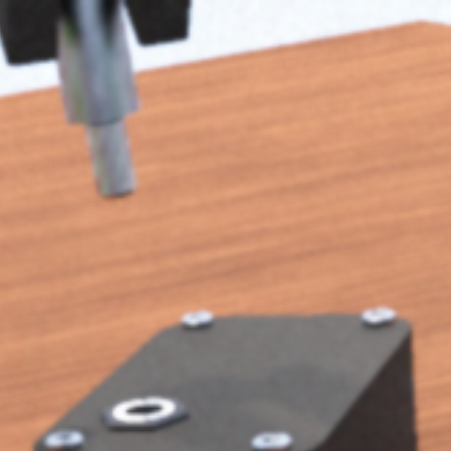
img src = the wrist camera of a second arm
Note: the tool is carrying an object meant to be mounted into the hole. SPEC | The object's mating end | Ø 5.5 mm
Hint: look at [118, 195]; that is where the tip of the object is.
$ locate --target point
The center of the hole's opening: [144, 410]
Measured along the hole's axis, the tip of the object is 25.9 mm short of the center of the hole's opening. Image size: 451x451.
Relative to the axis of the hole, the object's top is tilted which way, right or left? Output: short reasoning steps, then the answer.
Tip at [118, 195]
20 mm back along its center line: [91, 47]
If it were straight, that would be at [102, 45]
The difference has a component of 11.3 px left
At about 7.54 px/mm, that's 11.3 / 7.54 = 1.5 mm
Its top leans asin(1.5 / 20) = 4° that way, so its tip points right
=> Left

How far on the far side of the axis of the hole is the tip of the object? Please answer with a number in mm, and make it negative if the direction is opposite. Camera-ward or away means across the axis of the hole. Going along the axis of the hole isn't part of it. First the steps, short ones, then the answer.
Tip at [118, 195], hole at [144, 410]
Gap along the axis ≈ 25.9 mm
Pushed straight in, it lands at [137, 377]
Its miss has a component of 33.3 px away from the camera
Scale that way ≈ 2.11 px/mm
Offset = 33.3 / 2.11 = 15.8 mm
=> 15.8
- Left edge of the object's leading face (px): [104, 198]
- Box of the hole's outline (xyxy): [122, 403, 165, 417]
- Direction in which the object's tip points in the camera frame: [0.20, 0.90, 0.40]
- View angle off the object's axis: 78°
